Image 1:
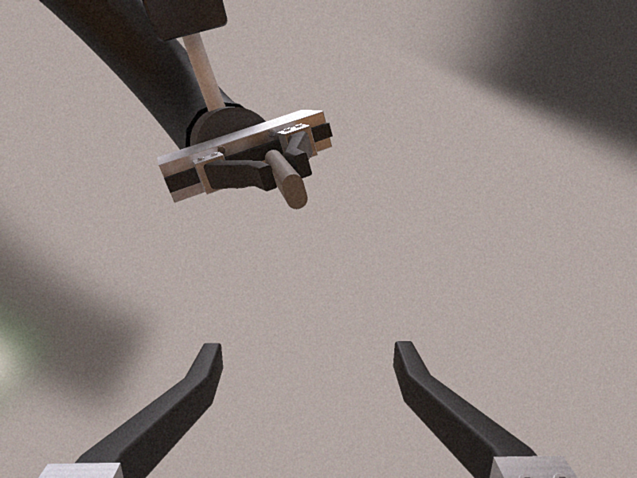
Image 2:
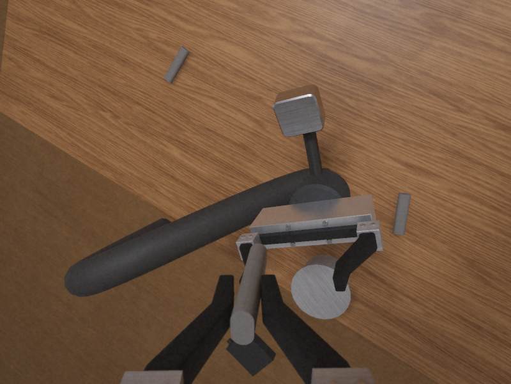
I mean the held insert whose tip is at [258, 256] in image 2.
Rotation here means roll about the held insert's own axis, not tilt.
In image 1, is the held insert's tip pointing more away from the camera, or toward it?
Toward
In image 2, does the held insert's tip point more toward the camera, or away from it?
Away
